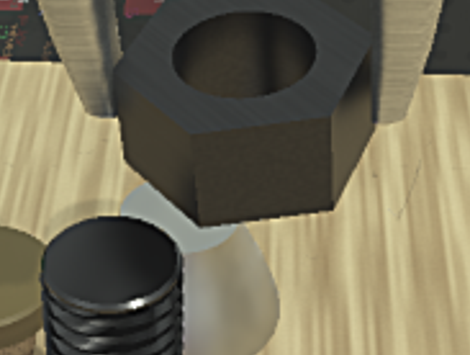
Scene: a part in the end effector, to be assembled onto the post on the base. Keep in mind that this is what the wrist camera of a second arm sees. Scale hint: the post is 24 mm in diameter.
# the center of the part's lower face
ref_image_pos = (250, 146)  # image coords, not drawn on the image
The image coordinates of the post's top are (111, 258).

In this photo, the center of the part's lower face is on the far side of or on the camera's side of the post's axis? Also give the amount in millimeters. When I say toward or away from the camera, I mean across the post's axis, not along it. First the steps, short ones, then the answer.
Lower end at (250, 146), post at (111, 258)
Gap along the axis ≈ 4.5 mm
Pushed straight on, it lands at (249, 167)
Its miss has a component of 91.3 px away from the camera
Scale that way ≈ 3.8 px/mm
Offset = 91.3 / 3.8 = 24.0 mm
Answer: 24.0 mm to the far side
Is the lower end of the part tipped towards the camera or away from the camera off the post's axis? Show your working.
If it were straight, the part would be seen about 52° from end-on
It's seen about 50° from end-on
Its rear end leans 52 - 50 = 2° towards the camera, so its lower end points away from the camera
Answer: away
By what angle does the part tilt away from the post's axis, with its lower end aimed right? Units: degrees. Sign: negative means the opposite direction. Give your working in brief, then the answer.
Lower end at (250, 146)
20 mm back along its center line: (243, 55)
If it were straight, that would be at (253, 51)
The difference has a component of 9.5 px left
At about 6.0 px/mm, that's 9.5 / 6.0 = 1.6 mm
Its rear end leans asin(1.6 / 20) = 5° that way, so its lower end points right
Answer: 5
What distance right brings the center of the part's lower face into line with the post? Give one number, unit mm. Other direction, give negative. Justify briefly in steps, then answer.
Lower end at (250, 146), post at (111, 258)
Gap along the axis ≈ 4.5 mm
Pushed straight on, it lands at (249, 167)
Its miss has a component of 138.4 px right
Scale that way ≈ 5.88 px/mm
Offset = 138.4 / 5.88 = 23.5 mm
Answer: -23.5
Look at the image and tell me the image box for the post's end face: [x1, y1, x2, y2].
[45, 215, 177, 304]
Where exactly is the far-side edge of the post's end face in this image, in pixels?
(113, 215)
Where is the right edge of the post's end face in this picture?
(177, 258)
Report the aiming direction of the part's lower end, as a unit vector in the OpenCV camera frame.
[0.09, 0.79, 0.61]
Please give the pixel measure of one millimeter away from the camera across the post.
4.1
